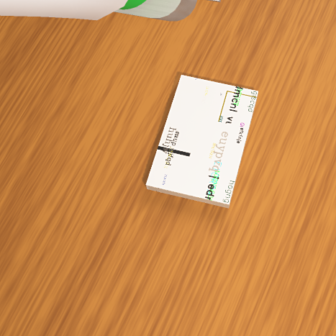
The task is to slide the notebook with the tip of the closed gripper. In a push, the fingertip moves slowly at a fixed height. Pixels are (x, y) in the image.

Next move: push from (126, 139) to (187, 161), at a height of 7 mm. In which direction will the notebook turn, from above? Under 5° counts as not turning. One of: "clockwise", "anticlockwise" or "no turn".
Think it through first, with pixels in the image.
In the image, it goes mostly right.
The center of mass is at (204, 138).
The push's line passes below the center of mass.
Pushing right, below the center of mass, turns it counterclockwise.
Answer: anticlockwise
